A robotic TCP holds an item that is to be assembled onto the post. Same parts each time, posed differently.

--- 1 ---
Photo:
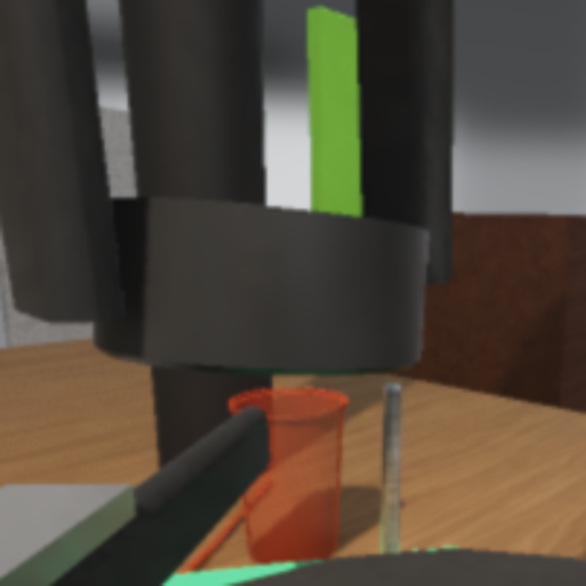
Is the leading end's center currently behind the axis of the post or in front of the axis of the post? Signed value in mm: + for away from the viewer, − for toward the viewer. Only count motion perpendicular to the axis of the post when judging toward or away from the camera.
-22.8
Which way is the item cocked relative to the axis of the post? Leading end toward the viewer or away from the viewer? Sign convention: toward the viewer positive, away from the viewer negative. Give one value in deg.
4
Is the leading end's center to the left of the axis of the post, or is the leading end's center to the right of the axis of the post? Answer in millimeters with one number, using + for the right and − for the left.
-17.9
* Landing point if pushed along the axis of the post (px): (269, 423)

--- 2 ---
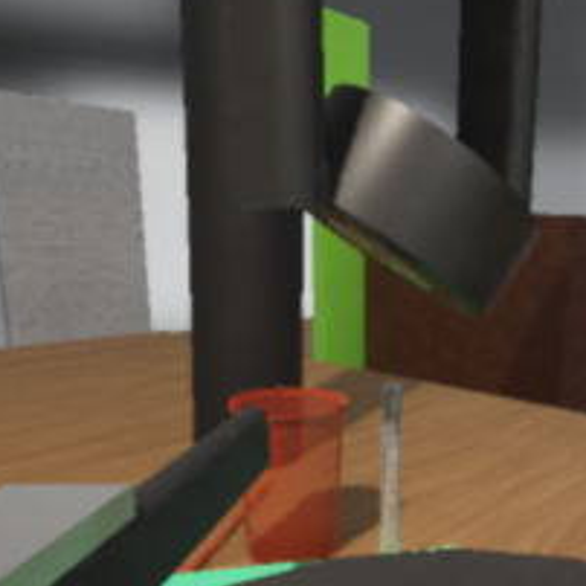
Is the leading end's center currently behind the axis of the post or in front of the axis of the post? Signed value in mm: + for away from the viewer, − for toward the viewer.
2.0
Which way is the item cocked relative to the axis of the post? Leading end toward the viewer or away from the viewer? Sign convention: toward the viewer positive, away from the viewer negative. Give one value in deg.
9
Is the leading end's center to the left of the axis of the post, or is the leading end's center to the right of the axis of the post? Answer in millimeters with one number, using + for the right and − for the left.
-2.1
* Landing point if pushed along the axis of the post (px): (379, 381)

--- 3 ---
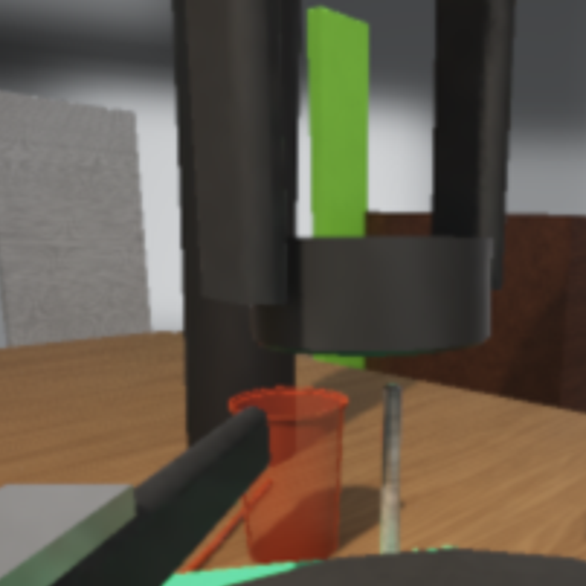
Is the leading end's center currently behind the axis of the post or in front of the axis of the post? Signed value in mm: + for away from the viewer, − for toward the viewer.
4.0
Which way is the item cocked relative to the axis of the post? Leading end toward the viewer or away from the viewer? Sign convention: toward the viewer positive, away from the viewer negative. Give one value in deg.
2
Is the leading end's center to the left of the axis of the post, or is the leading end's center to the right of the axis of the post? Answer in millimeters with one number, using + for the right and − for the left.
-3.2
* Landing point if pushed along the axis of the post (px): (373, 378)

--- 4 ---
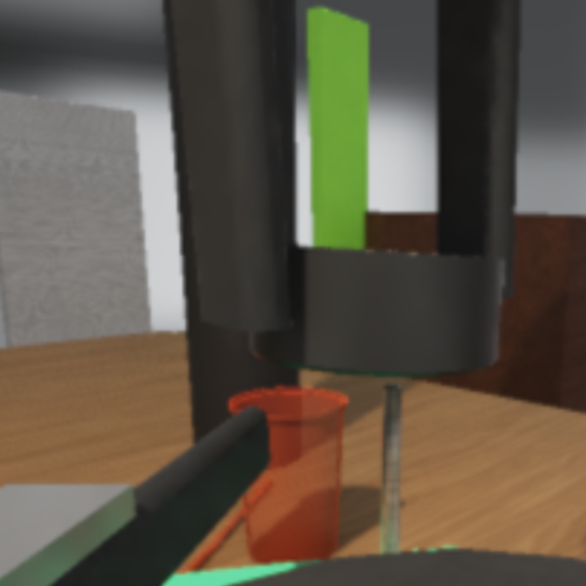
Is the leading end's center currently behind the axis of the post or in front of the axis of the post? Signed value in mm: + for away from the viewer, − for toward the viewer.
-1.3
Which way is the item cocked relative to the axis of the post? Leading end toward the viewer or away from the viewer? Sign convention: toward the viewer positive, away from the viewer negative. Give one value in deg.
2
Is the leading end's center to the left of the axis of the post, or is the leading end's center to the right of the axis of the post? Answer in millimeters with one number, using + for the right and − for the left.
-2.8
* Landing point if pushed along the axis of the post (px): (375, 385)

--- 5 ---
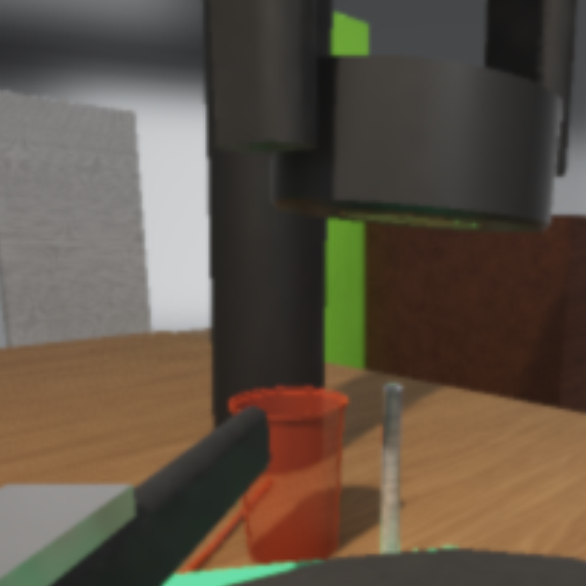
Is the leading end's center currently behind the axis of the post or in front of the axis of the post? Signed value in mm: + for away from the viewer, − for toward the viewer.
-9.8
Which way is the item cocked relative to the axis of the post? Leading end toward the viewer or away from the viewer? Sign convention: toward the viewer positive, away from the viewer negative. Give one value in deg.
3
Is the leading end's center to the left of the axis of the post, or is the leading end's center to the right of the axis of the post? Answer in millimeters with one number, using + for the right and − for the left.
2.8
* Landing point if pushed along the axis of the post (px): (409, 398)

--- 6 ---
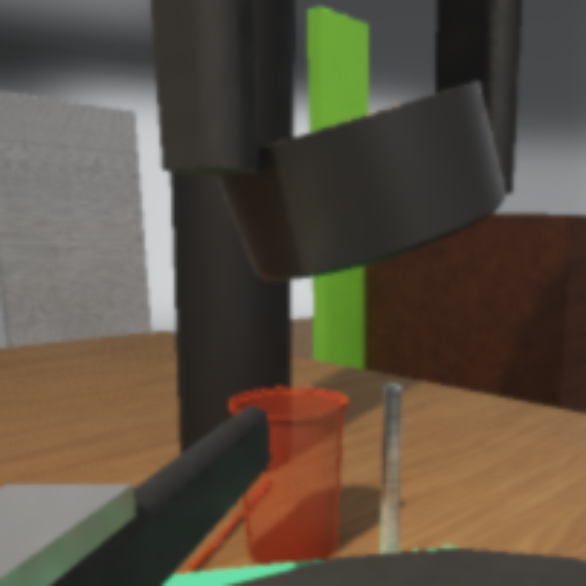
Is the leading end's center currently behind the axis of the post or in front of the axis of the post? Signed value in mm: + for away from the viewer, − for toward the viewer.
-3.9
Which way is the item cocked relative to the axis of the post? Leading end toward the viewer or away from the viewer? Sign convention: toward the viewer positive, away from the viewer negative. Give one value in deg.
-9
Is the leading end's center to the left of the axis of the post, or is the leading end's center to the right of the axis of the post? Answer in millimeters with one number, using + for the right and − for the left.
-1.8
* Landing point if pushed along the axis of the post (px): (381, 389)

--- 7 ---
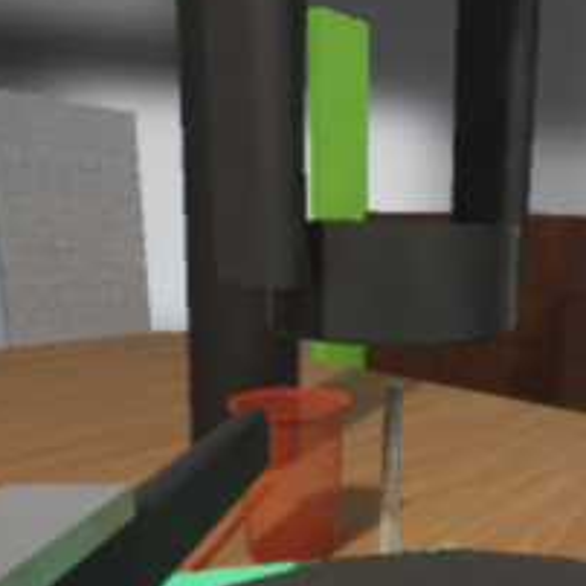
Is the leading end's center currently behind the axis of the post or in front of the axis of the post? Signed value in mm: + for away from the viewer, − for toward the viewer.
0.0
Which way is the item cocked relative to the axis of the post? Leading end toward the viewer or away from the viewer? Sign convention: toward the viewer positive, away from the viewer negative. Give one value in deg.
0
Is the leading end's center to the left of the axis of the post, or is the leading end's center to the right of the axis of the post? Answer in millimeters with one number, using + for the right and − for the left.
0.0
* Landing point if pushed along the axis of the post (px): (392, 384)

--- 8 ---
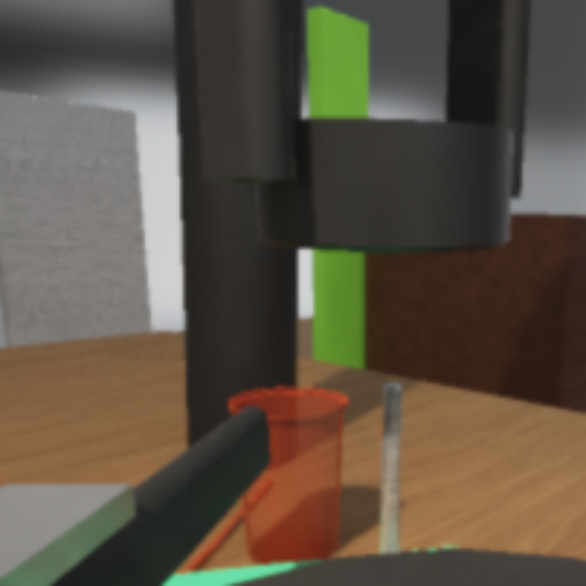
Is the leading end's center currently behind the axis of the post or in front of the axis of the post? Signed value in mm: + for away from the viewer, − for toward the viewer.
1.4
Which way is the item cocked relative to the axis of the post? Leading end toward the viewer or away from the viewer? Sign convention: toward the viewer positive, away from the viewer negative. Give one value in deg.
-3
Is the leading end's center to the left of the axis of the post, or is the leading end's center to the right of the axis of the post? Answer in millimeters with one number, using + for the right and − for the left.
-1.2
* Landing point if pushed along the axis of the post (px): (384, 382)
